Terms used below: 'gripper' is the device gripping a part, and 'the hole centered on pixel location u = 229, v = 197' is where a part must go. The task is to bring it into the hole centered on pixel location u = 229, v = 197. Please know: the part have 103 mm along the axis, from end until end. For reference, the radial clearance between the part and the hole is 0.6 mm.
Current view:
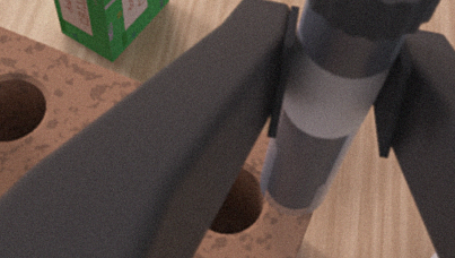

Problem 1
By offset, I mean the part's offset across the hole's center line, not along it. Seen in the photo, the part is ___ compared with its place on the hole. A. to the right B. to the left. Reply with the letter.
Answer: A

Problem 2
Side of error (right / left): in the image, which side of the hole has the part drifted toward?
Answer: Right

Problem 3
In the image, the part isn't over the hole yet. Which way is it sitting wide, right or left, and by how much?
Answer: Right, 17 mm

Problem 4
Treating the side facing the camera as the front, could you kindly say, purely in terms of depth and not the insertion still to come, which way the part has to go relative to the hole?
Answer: Toward the front

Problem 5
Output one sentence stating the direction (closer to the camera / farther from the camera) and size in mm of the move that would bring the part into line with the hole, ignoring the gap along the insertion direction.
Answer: Move it 4 mm closer to the camera.

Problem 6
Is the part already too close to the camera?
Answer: No
